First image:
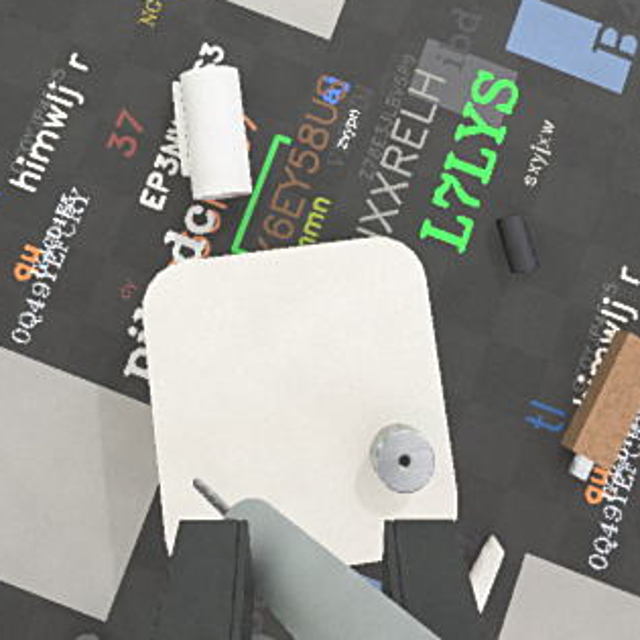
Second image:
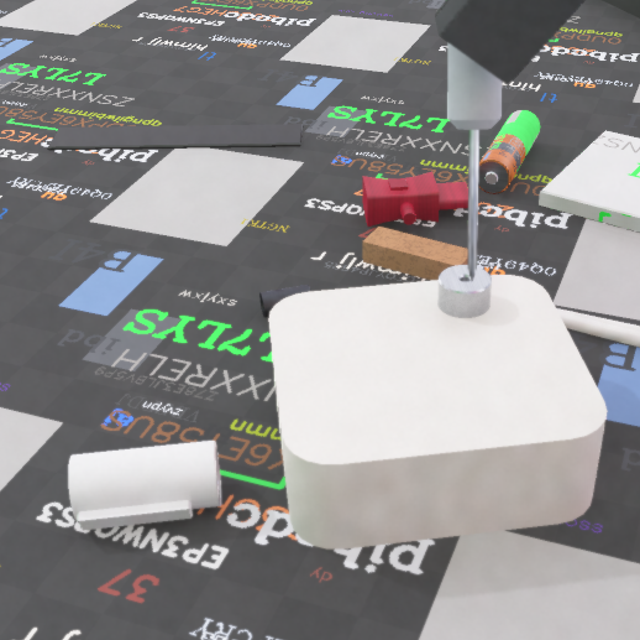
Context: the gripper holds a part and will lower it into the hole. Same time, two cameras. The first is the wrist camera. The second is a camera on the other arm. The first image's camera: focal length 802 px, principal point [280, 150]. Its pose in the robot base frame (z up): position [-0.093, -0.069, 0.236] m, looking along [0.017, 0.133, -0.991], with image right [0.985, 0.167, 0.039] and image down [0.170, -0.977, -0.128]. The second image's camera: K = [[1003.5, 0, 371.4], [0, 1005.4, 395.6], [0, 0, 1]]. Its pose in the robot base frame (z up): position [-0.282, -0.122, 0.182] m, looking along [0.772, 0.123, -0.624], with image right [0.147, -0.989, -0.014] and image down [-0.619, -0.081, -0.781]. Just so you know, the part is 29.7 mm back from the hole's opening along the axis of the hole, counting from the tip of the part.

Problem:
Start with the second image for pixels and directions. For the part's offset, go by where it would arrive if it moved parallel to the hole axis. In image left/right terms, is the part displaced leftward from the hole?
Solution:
No
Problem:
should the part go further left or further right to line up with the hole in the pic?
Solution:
further left
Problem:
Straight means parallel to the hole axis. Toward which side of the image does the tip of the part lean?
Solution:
Right
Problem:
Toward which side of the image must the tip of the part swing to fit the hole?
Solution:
Left
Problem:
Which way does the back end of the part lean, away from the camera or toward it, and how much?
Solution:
Away from the camera, 19.5 degrees.
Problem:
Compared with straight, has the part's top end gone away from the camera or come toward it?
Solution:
Away
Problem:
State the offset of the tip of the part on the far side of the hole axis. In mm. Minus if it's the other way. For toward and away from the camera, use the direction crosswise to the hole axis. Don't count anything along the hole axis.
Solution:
-49.0
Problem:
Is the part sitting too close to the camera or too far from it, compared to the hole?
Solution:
Too close
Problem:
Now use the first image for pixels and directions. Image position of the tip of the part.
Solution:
[193, 479]
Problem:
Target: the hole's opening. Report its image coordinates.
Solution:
[405, 462]
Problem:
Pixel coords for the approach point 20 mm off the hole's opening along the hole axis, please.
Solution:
[423, 485]
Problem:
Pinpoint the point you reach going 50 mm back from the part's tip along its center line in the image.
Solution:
[287, 568]
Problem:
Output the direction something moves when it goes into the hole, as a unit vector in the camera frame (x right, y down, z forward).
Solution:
[-0.04, 0.13, 0.99]
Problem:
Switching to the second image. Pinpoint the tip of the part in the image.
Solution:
[472, 281]
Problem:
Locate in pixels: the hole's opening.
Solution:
[465, 278]
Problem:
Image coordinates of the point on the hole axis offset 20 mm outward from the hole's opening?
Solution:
[468, 212]
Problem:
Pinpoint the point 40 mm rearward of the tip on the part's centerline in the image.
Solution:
[474, 87]
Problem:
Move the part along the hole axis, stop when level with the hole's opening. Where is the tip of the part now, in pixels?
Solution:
[466, 389]
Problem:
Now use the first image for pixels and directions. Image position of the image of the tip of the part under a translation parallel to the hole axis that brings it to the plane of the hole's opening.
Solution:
[201, 445]
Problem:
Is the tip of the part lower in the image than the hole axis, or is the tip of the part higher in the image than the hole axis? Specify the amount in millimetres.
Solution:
Higher, 4.4 mm
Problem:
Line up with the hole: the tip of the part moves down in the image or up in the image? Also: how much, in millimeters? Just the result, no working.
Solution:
Down, 4.4 mm
